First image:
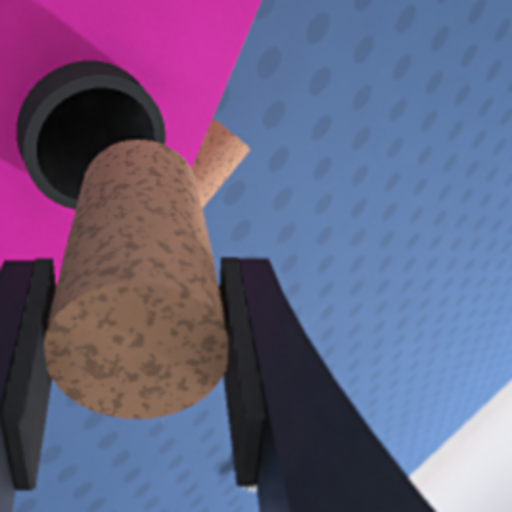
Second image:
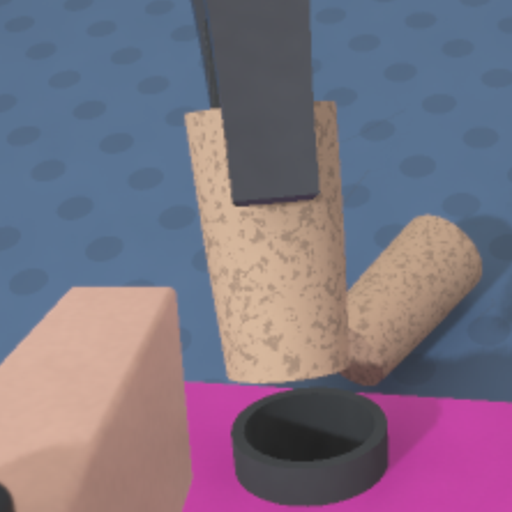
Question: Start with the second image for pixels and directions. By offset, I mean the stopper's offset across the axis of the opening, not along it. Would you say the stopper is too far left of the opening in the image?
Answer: Yes
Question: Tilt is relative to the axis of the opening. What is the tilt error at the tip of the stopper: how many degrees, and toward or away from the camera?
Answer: 19° toward the camera
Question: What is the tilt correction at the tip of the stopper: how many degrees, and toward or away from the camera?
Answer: 19° away from the camera
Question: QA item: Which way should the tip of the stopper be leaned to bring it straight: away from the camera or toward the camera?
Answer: The tip should be leaned 19° away from the camera.
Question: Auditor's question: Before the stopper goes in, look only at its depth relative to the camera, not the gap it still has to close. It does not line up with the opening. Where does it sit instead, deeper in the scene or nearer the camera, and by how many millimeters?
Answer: Nearer the camera, 4 mm
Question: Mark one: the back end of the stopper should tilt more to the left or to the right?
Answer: right
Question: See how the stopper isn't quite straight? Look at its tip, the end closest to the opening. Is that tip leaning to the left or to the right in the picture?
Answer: Right
